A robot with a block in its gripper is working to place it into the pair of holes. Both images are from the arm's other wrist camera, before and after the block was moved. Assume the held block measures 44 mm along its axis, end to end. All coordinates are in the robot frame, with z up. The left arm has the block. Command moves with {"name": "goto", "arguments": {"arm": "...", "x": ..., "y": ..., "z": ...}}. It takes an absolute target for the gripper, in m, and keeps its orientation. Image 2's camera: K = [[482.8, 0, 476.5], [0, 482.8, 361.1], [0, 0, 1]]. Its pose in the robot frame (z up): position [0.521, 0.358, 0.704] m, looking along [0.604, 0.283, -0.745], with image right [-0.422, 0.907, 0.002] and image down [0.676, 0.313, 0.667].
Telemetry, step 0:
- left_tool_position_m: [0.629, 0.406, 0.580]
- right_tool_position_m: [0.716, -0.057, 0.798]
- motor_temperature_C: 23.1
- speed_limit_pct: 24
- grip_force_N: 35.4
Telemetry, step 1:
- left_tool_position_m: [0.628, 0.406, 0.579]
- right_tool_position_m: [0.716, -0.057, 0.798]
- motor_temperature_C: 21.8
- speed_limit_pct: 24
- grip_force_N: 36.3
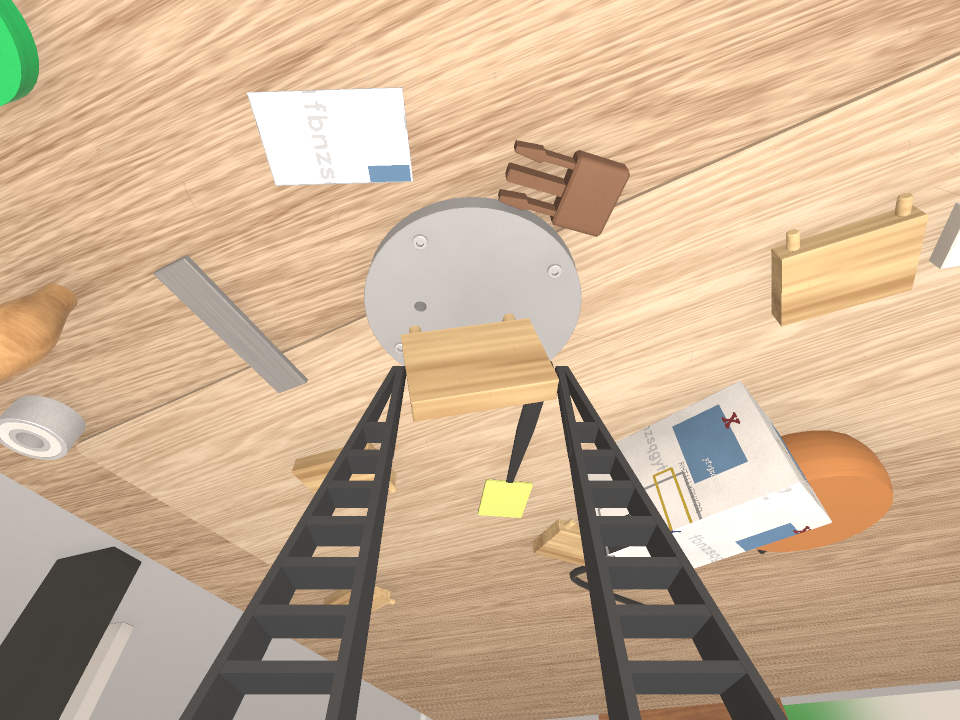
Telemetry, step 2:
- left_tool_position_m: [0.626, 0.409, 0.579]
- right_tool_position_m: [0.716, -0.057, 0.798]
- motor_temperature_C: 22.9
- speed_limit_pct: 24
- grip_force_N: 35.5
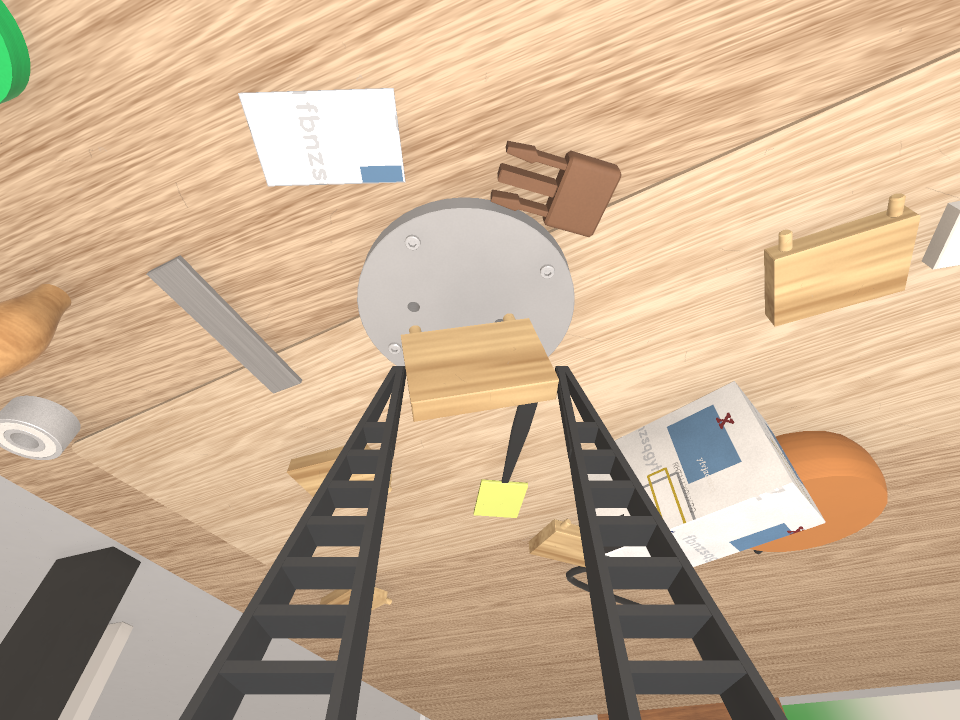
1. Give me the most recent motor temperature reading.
22.9 C
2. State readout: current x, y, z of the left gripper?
[0.626, 0.409, 0.579]
